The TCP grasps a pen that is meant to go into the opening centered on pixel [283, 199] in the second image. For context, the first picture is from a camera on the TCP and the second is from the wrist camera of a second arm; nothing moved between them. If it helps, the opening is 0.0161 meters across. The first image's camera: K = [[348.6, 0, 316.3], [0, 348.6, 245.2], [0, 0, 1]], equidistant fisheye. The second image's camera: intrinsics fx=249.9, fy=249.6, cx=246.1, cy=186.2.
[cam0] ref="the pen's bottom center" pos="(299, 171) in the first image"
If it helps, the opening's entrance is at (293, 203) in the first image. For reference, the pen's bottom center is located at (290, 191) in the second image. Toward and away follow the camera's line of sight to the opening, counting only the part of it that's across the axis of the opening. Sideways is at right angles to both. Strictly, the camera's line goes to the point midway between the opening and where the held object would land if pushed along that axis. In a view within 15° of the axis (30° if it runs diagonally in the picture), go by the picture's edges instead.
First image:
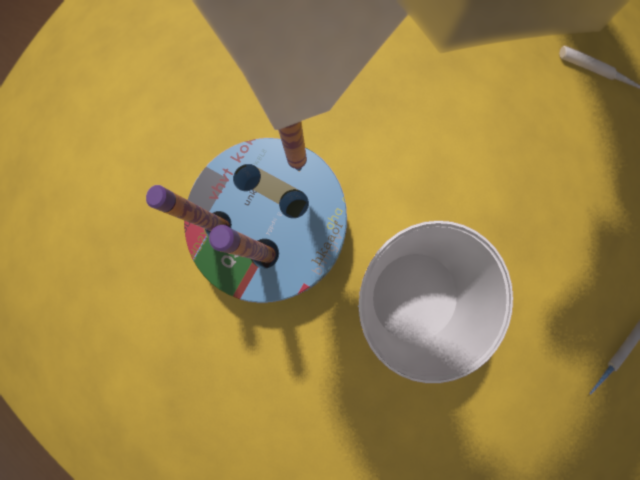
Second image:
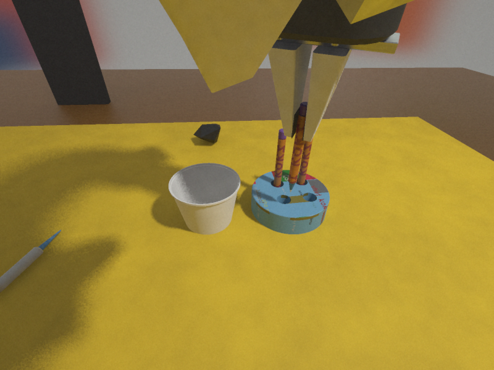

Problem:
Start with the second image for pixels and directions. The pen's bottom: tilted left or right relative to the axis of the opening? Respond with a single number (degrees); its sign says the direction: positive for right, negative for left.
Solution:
-1

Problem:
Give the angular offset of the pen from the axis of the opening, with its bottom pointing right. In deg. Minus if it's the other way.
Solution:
-1

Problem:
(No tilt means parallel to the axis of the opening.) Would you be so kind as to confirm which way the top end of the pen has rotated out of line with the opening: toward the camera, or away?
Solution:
Toward

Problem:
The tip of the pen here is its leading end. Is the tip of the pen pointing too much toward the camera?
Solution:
No

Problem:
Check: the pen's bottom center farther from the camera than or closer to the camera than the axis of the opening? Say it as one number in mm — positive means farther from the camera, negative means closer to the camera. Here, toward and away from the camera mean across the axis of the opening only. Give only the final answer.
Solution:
-11.2

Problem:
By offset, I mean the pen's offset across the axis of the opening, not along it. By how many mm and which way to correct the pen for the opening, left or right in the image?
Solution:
5.9 mm left

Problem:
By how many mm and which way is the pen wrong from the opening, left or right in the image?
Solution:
5.9 mm right

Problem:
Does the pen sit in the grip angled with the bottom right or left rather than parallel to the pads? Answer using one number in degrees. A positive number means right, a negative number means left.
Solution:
0
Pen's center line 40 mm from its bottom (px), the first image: (291, 134)
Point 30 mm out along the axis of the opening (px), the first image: (285, 189)
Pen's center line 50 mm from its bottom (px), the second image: (297, 151)
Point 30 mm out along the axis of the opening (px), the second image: (286, 177)
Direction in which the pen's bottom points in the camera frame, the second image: [-0.02, 0.76, 0.65]
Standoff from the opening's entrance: 20.4 mm
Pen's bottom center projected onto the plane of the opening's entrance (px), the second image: (288, 206)
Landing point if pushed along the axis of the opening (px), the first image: (303, 182)
